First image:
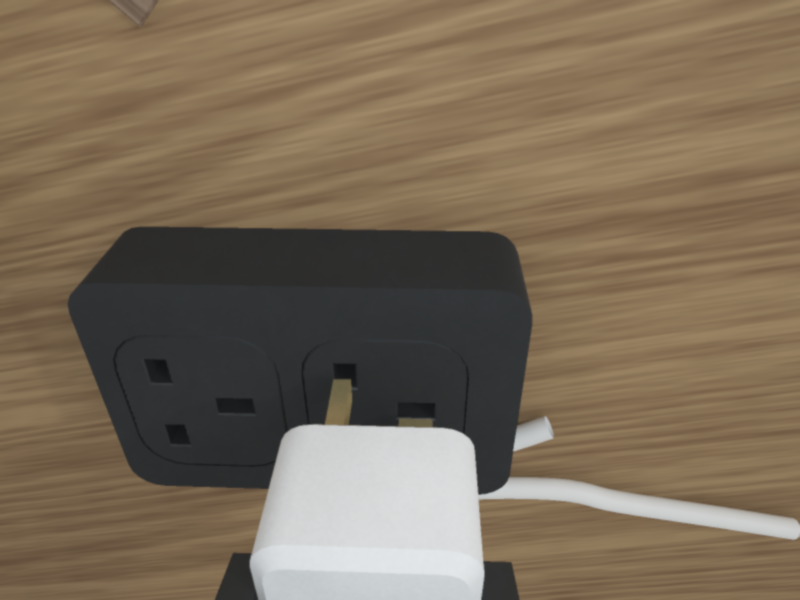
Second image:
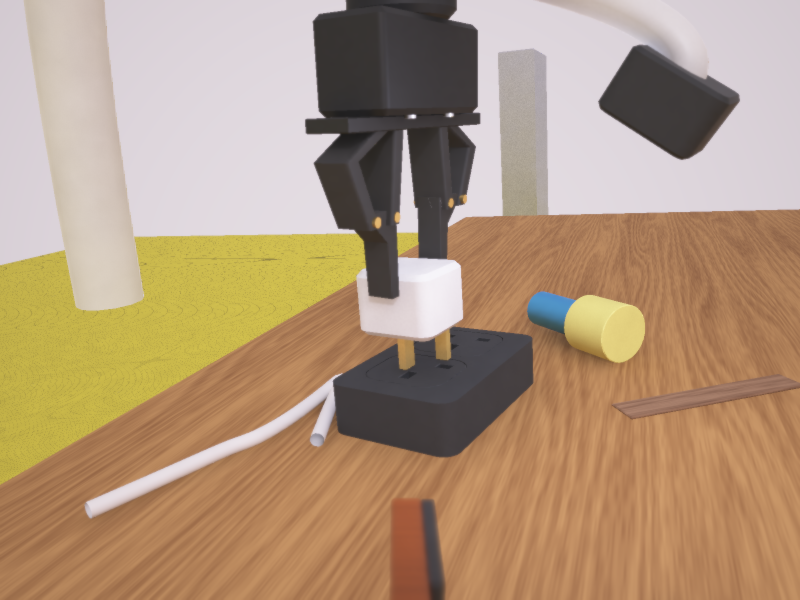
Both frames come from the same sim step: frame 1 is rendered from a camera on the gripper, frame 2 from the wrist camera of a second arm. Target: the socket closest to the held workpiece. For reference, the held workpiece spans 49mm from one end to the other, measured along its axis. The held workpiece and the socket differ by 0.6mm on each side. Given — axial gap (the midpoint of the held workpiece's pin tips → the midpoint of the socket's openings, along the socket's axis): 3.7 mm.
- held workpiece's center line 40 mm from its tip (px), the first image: (372,578)
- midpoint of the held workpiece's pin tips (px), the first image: (384,422)
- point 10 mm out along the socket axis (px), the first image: (383,441)
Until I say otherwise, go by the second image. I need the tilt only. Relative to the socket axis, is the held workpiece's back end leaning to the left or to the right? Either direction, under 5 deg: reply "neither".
neither
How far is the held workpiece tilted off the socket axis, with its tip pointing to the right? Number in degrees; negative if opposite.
0
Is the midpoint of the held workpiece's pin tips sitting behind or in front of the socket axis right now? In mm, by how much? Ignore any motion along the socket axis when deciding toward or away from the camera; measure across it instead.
behind, 0.1 mm
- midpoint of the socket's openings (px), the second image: (416,369)
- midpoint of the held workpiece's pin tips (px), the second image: (415,362)
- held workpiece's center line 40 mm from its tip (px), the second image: (409,284)
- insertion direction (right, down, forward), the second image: [0.07, 0.97, 0.25]
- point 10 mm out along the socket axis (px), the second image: (414,350)
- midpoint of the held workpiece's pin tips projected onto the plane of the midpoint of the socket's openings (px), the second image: (415,369)
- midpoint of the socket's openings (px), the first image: (385,410)
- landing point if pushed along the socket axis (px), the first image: (385,411)
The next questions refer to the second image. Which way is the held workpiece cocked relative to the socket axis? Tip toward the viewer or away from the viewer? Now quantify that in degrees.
0 deg
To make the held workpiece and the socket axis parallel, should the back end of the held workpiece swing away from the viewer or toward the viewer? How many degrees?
0 deg
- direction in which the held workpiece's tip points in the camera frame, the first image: [0.04, -0.57, 0.82]
